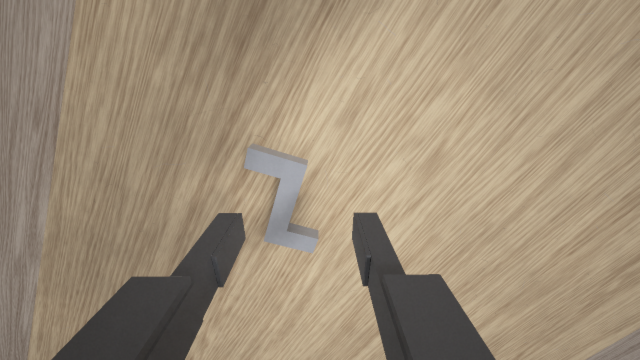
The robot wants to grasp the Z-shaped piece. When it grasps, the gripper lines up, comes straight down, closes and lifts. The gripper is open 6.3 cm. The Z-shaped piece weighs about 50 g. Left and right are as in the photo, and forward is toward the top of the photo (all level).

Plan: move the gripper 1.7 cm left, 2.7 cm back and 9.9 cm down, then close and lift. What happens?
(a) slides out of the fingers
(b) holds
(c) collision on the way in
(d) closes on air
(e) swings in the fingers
b
